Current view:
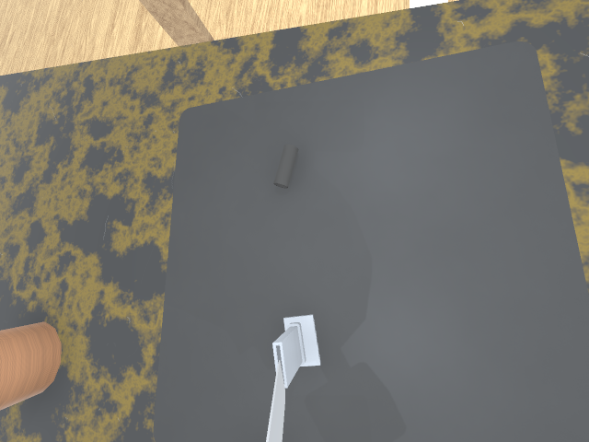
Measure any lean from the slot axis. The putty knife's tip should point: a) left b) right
b
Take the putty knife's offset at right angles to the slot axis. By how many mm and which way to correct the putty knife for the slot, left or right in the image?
3 mm left
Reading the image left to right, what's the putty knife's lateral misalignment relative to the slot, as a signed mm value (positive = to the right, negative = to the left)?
+3 mm
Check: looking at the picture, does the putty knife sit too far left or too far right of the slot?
Too far right
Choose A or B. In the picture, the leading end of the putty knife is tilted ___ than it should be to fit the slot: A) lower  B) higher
B
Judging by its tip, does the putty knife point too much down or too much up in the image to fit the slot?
up
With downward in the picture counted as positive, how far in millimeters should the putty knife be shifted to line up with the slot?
-4 mm
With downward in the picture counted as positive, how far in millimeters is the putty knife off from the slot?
+4 mm
